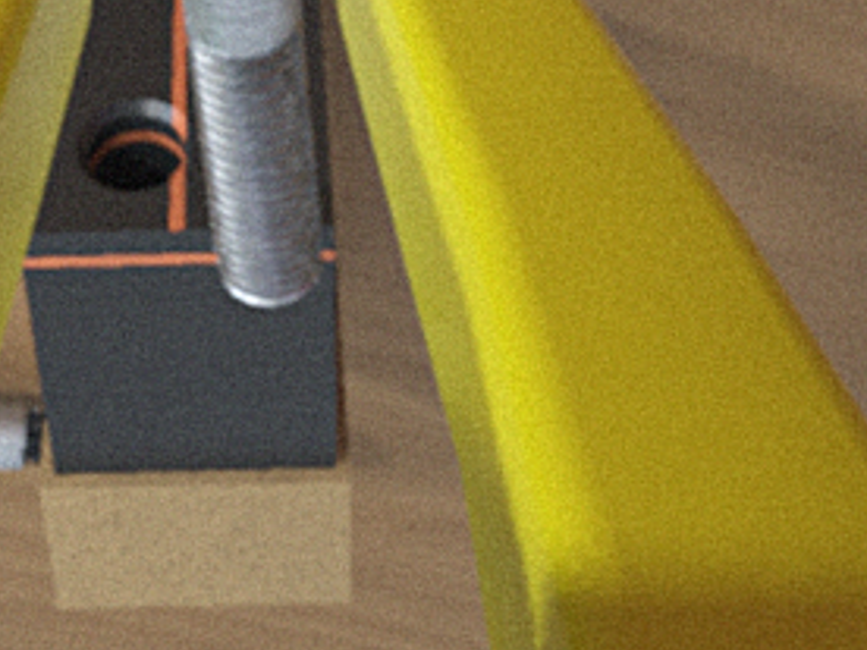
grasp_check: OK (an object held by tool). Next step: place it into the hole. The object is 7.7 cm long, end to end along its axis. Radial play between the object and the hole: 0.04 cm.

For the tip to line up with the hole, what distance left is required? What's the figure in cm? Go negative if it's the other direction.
1.52
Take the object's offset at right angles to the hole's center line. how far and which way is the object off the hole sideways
15.2 mm right
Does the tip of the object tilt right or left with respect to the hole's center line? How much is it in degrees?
2.9° right
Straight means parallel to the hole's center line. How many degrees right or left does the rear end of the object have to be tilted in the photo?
2.9° right.
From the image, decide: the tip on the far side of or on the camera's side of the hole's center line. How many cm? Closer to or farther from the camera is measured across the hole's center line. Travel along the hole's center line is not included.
2.82 cm to the camera's side
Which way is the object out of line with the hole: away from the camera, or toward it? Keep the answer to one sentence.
It is out of line toward the camera.
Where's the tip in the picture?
[270, 264]
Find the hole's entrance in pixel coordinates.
[135, 145]
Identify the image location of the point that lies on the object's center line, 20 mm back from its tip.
[257, 145]
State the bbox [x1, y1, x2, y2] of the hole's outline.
[86, 107, 184, 183]
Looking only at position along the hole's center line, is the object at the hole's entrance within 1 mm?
no
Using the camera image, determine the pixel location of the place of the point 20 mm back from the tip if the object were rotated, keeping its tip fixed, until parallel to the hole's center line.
[266, 144]
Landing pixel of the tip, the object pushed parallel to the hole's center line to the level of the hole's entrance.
[272, 321]
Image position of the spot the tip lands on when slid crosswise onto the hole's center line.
[130, 88]
